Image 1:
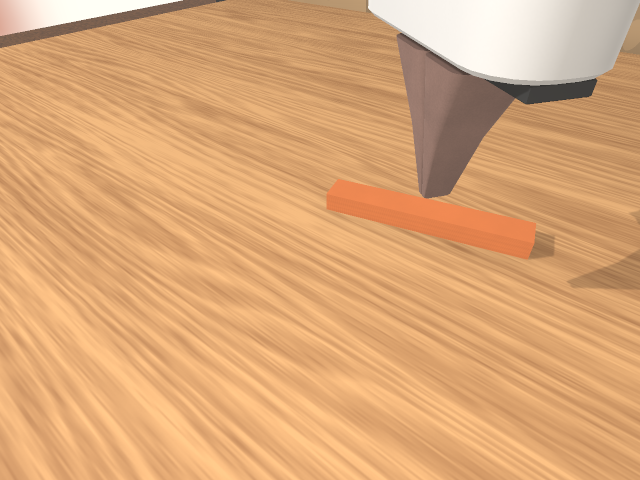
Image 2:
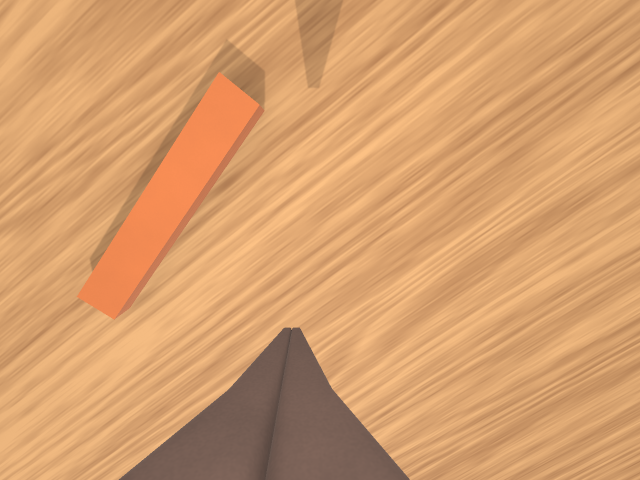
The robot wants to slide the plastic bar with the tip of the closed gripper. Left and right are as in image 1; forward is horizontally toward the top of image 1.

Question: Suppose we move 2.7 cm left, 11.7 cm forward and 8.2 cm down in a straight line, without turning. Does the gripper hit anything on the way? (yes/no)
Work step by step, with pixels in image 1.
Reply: Path of the gripper's tip: [434, 194] to [360, 199]
Height above the table: 9.0 cm to 0.8 cm
After 13.2 cm, a finger hits the plastic bar at [371, 197].
Answer: yes
